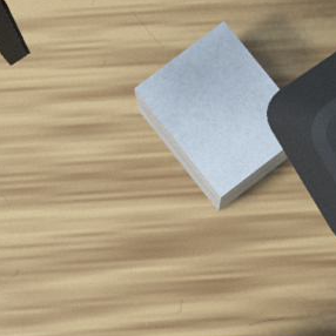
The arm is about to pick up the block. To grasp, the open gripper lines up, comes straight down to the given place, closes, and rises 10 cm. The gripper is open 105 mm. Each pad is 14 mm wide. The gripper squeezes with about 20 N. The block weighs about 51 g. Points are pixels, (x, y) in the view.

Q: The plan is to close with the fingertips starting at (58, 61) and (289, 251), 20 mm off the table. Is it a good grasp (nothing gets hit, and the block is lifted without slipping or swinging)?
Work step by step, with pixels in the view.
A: Way in: clear.
The fingers overlap it by 10 mm from their tips.
They meet a corner or a slope.
That's too steep for friction to hold.
Answer: No
